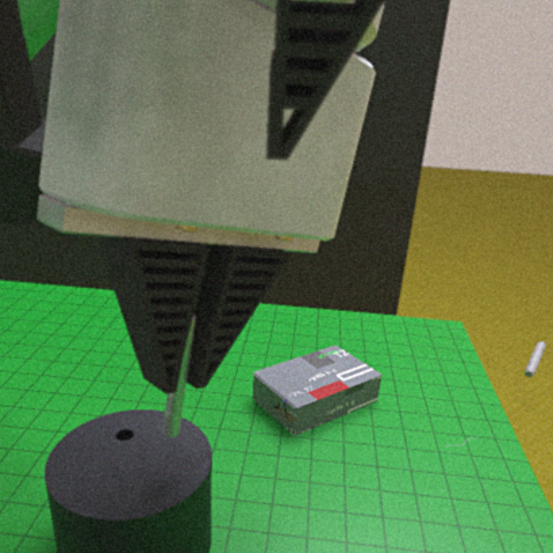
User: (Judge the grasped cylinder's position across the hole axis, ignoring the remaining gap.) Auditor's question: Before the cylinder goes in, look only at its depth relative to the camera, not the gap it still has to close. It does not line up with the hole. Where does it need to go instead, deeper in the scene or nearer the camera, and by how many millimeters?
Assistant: Deeper in the scene, 19.3 mm

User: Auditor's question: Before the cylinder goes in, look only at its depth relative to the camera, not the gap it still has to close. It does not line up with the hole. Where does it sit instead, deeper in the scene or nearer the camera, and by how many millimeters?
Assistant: Nearer the camera, 19.3 mm

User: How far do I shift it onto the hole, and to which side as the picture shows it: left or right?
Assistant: 14.6 mm to the left

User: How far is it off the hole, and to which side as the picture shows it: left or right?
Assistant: 14.6 mm to the right

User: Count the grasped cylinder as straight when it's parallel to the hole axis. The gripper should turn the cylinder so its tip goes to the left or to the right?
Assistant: So the tip goes to the right.

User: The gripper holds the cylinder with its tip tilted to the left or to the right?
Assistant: The tip is tilted to the left.
